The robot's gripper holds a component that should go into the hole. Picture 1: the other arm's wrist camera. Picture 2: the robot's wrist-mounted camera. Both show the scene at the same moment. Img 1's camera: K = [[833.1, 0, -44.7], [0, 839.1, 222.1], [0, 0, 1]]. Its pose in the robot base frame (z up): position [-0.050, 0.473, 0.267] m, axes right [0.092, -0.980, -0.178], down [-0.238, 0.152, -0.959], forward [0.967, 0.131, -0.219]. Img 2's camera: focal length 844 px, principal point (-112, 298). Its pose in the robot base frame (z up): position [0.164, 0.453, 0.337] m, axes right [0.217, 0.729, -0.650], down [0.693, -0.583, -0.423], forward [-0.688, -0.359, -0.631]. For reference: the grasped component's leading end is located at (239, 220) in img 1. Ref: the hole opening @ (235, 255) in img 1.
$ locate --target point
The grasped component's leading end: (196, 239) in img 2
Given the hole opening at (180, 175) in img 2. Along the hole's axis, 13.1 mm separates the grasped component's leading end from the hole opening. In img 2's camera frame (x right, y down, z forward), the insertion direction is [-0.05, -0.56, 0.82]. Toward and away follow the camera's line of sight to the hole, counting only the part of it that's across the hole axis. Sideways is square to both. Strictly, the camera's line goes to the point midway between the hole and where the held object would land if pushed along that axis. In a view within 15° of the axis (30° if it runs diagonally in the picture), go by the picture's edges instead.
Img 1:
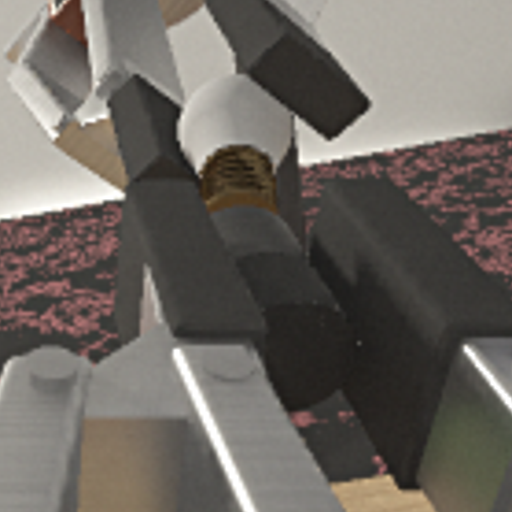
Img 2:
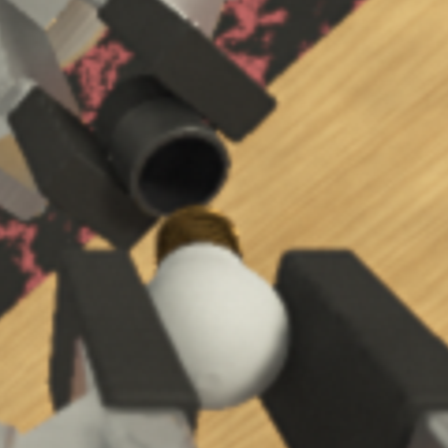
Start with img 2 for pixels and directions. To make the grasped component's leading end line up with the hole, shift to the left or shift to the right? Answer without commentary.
Right

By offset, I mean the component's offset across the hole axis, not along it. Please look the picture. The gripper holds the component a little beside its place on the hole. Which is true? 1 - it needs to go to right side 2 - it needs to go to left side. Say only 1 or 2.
1

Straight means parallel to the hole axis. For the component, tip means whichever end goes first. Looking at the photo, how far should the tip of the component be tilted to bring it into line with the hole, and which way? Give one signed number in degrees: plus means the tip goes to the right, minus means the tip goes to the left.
-13°

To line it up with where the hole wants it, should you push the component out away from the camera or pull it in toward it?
Pull in

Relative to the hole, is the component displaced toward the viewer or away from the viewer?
Away from the viewer

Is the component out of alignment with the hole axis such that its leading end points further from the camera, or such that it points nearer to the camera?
Further

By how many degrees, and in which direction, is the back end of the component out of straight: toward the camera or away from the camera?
11°, toward the camera

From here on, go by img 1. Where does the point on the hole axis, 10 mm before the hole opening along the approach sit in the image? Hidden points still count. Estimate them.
(219, 221)

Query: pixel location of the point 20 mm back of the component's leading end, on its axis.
(235, 144)

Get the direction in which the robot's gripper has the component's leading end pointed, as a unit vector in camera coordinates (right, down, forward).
[-0.21, 0.66, -0.73]

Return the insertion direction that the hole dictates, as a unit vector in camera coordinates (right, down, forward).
[-0.04, 0.47, -0.88]

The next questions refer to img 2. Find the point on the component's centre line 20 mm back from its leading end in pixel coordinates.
(203, 314)

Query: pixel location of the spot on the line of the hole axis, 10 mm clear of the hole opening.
(203, 205)

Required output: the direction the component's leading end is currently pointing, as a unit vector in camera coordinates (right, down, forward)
[0.24, -0.55, 0.80]

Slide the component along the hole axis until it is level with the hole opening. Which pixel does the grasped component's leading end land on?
(168, 198)

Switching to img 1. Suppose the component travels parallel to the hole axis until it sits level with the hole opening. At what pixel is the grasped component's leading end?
(262, 263)

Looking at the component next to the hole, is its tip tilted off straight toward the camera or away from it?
Its tip is tilted off away from the camera.

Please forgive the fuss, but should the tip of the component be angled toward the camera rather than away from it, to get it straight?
Yes

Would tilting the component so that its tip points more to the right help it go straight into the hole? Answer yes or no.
yes

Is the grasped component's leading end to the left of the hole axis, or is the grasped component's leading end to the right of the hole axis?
Right

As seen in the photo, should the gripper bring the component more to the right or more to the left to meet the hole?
It should bring it more to the left.
